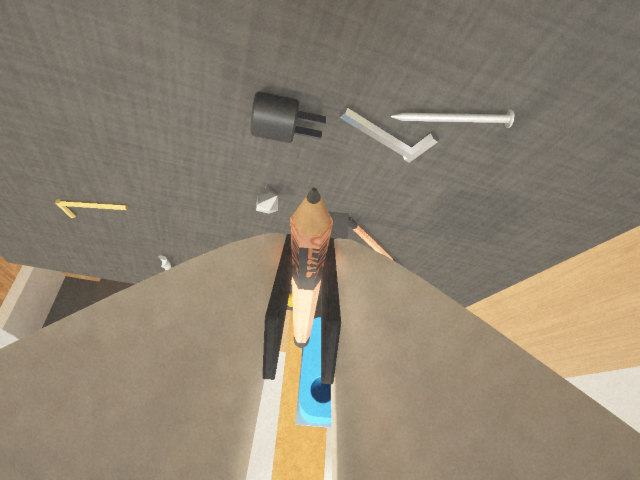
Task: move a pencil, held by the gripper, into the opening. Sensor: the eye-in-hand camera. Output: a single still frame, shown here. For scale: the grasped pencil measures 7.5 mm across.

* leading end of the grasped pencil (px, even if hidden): (301, 340)
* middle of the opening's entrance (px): (322, 389)
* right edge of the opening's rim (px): (335, 389)
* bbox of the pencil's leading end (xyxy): [295, 334, 307, 346]
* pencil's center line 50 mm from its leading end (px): (303, 315)
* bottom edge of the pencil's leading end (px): (301, 346)
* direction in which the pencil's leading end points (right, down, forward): [-0.06, 0.42, 0.90]
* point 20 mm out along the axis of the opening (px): (324, 383)
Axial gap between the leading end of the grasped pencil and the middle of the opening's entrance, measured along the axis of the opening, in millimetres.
Can't tell exactly from nearly end-on: roughly 26 to 49 mm. A side view would help.
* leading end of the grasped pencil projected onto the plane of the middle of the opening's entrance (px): (301, 359)
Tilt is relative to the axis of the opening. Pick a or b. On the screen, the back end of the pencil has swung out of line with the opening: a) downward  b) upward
a
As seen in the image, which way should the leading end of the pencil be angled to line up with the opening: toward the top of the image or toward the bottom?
bottom
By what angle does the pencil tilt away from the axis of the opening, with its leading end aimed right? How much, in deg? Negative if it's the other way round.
-1
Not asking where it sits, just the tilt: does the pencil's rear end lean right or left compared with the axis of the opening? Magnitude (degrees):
right, 1°
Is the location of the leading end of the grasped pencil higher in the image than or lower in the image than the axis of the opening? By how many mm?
higher, 16.2 mm
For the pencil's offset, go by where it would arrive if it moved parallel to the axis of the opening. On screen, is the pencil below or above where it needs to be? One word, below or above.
above
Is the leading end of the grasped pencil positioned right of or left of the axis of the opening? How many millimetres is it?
left, 12.5 mm
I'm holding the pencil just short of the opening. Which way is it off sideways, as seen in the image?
Left.
